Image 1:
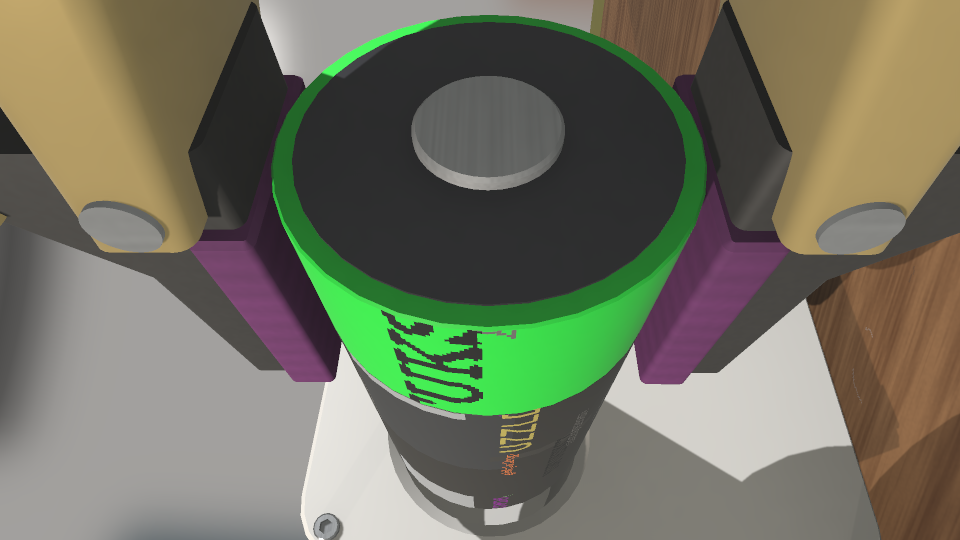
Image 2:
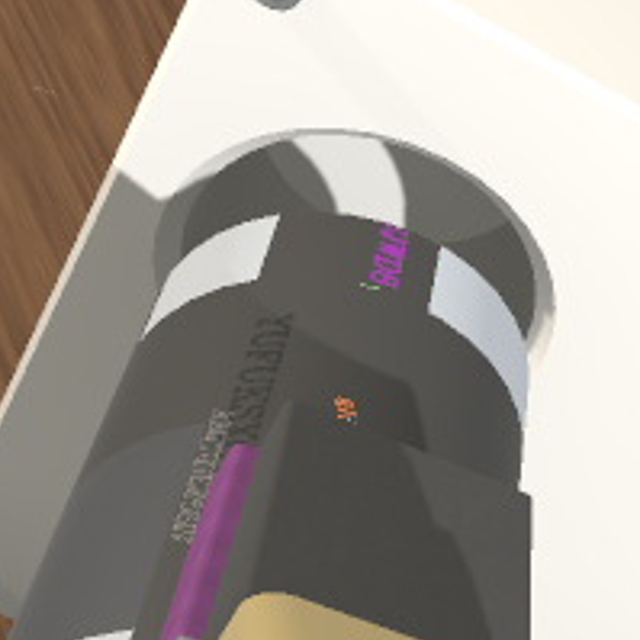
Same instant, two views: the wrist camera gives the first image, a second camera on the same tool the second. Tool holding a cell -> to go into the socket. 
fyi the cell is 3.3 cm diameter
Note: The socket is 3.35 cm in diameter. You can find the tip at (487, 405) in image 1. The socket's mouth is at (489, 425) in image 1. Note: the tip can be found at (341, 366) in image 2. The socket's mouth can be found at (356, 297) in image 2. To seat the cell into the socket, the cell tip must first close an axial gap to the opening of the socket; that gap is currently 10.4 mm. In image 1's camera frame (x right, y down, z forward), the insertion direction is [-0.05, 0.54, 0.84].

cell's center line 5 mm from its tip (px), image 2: (332, 404)
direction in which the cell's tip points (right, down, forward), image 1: [0.01, 0.55, 0.84]

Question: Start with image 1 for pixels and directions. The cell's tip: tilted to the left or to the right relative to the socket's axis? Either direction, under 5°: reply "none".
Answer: none

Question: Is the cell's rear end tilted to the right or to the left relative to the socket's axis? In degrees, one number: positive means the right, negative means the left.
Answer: -4
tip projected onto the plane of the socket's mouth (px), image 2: (363, 291)
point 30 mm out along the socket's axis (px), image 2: (284, 543)
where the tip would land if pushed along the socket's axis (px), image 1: (483, 423)
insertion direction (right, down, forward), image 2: [0.03, -0.67, 0.75]
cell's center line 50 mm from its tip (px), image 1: (487, 224)
